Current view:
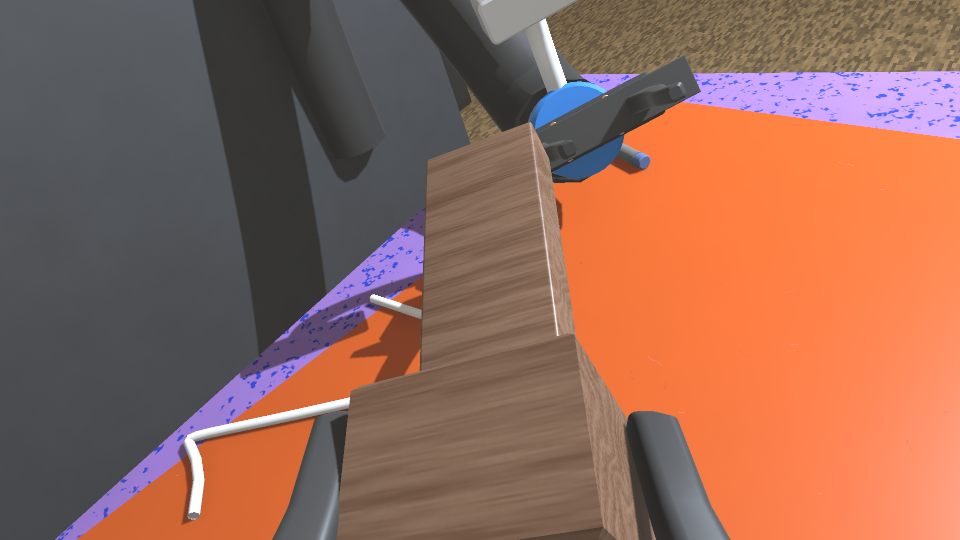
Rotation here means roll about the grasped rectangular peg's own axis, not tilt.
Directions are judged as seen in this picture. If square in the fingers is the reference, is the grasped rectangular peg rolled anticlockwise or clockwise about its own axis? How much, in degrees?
24.7 deg anticlockwise
